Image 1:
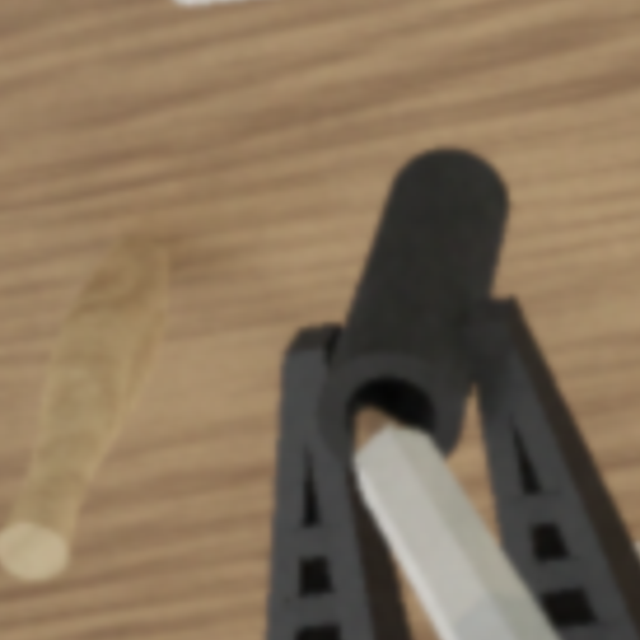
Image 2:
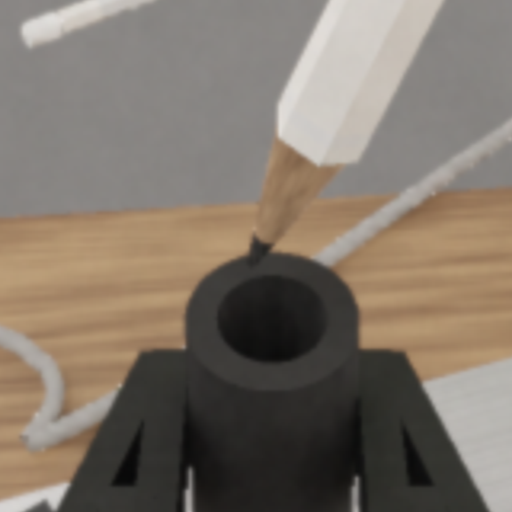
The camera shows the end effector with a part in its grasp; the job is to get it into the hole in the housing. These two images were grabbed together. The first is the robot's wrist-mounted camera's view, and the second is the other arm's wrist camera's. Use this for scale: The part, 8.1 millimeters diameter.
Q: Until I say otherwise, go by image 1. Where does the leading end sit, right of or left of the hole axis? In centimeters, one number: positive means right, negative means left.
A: -0.31
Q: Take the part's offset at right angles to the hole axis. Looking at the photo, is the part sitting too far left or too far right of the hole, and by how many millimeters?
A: Too far left, 3.1 mm
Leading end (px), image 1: [361, 407]
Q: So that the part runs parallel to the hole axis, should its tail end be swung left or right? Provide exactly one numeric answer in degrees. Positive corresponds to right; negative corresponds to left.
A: -18
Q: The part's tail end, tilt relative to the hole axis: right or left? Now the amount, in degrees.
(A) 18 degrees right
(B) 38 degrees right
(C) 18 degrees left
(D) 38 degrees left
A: A
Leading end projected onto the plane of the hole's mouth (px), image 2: [250, 289]
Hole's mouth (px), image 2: [272, 318]
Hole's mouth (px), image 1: [390, 417]
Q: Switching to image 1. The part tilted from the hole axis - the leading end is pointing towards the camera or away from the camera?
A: Away
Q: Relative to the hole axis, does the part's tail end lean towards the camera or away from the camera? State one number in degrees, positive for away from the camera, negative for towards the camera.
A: -13
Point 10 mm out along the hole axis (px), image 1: [376, 467]
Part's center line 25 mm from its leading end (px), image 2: [362, 44]
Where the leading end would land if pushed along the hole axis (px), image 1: [365, 393]
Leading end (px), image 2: [250, 265]
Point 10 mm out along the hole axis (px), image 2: [272, 232]
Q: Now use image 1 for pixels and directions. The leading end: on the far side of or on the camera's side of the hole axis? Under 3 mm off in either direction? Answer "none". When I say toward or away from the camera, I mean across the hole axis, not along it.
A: none
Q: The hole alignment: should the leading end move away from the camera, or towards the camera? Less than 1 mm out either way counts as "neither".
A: Away
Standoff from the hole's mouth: 0.29 cm
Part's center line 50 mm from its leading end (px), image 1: [490, 624]
